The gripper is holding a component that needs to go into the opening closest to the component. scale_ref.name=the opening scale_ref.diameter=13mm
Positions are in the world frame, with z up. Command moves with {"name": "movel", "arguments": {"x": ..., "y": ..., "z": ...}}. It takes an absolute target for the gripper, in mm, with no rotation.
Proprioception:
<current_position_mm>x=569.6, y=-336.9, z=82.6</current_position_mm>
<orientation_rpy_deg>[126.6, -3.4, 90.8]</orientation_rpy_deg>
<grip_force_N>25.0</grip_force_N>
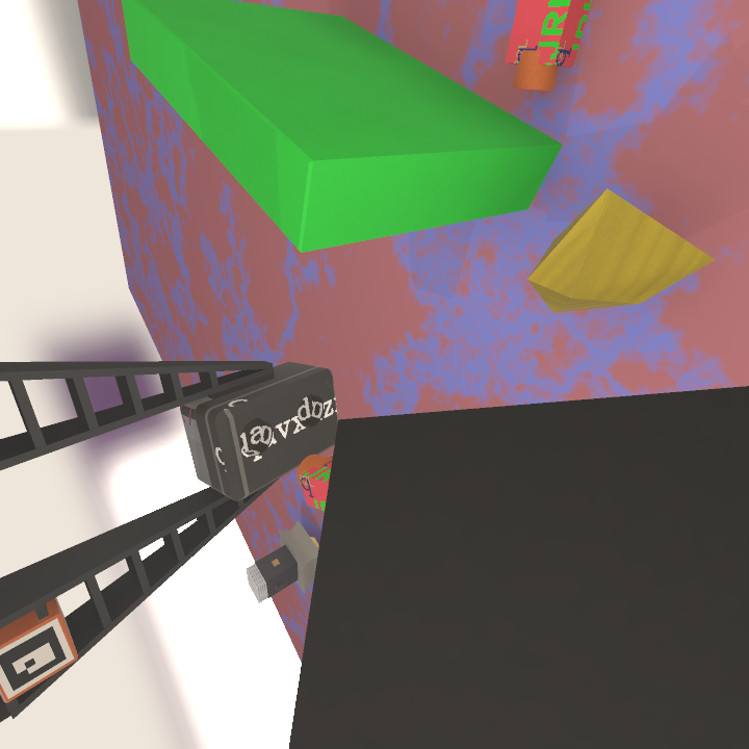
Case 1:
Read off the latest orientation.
[126.6, -3.4, 90.8]
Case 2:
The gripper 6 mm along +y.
{"name": "movel", "arguments": {"x": 569.6, "y": -330.9, "z": 82.6}}
